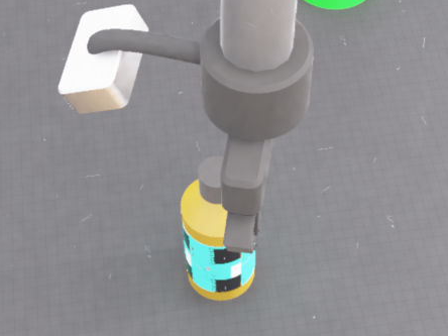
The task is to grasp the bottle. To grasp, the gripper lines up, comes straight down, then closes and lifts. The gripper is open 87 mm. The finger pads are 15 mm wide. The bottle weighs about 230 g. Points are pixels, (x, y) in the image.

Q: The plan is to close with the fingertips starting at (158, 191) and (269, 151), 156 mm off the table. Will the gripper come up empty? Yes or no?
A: Yes
